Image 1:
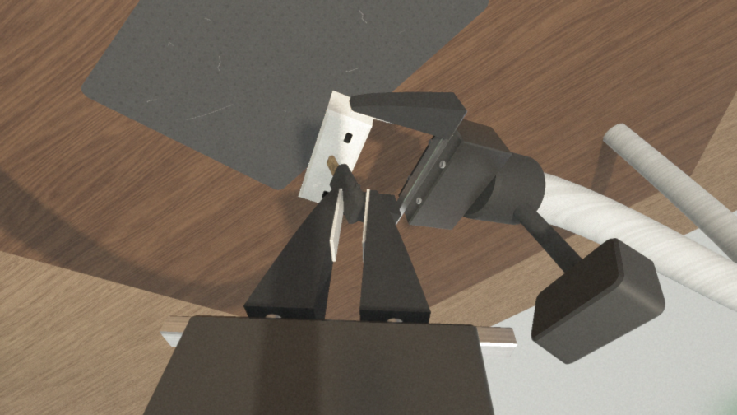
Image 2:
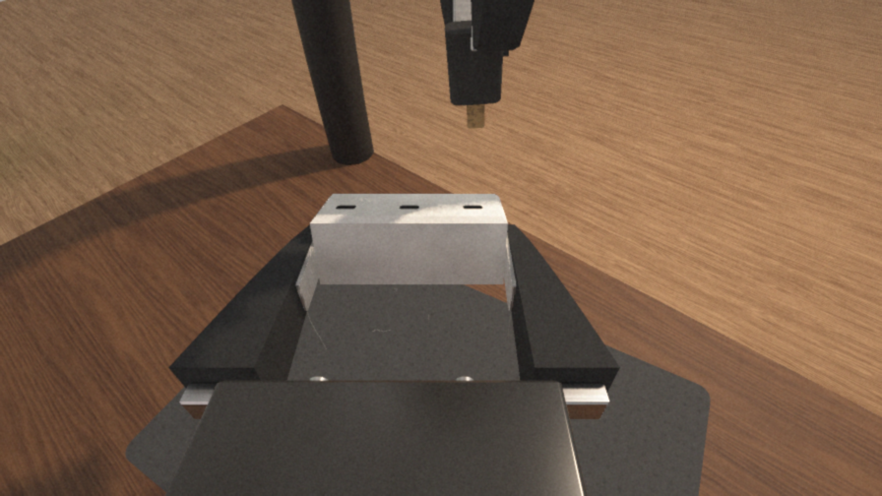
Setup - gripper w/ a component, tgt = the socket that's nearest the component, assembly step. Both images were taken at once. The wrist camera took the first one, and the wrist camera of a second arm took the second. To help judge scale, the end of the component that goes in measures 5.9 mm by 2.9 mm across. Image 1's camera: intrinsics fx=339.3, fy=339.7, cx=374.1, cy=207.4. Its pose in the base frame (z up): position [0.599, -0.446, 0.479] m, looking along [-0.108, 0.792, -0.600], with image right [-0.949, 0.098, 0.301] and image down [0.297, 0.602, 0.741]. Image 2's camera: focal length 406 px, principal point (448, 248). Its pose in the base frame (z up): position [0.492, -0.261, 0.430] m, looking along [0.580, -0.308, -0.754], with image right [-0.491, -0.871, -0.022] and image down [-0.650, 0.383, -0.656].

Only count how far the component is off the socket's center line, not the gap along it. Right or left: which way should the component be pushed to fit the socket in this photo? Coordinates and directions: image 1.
It should be pushed to the right.
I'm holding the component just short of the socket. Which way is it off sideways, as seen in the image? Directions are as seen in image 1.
Left.
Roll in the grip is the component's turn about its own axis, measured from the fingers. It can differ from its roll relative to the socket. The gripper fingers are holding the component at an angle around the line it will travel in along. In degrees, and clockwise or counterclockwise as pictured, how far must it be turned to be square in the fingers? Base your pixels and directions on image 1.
26.4 degrees, counterclockwise
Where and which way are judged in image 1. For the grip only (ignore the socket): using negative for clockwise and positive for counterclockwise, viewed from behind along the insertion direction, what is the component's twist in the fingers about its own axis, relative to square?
-26.4°
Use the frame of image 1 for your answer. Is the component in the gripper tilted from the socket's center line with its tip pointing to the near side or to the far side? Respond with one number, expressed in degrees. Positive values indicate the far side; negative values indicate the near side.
-9.3
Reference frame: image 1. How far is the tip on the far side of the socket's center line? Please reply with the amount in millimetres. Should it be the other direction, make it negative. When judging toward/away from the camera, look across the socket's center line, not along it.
-1.6
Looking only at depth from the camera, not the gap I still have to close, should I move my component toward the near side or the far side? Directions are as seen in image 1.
Toward the far side.
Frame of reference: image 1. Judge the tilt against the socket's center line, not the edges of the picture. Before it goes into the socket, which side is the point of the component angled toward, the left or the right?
It's angled toward the left.
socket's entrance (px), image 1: (348, 138)
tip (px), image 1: (330, 159)
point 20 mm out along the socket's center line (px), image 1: (344, 157)
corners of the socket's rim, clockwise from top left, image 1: (347, 132), (352, 134), (349, 143), (343, 141)
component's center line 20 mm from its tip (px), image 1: (345, 189)
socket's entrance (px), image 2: (472, 207)
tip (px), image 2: (475, 125)
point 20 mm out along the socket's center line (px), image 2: (474, 151)
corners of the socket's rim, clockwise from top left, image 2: (463, 205), (481, 205), (482, 208), (463, 208)
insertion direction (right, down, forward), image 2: [0.00, 0.89, 0.46]
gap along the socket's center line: 27.1 mm
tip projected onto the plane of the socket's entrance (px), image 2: (473, 200)
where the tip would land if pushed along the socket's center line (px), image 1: (336, 132)
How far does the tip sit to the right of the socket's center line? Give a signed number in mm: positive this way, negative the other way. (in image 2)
+0.2
